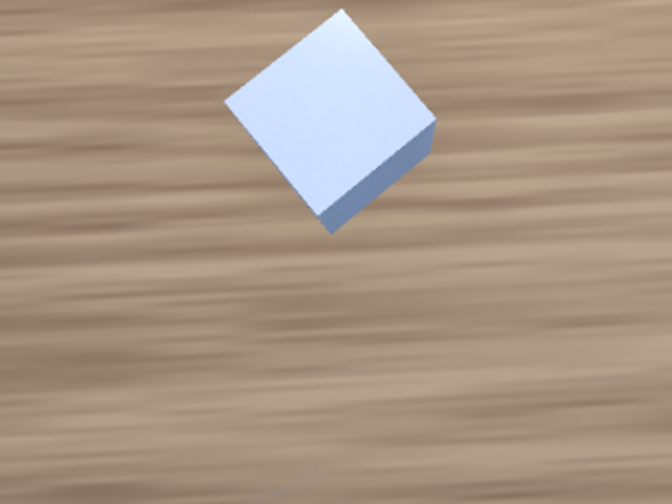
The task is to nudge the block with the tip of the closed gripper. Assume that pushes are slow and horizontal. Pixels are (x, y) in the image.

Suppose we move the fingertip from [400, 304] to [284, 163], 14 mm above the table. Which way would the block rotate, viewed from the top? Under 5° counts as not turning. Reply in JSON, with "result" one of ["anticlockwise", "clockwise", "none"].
{"result": "clockwise"}
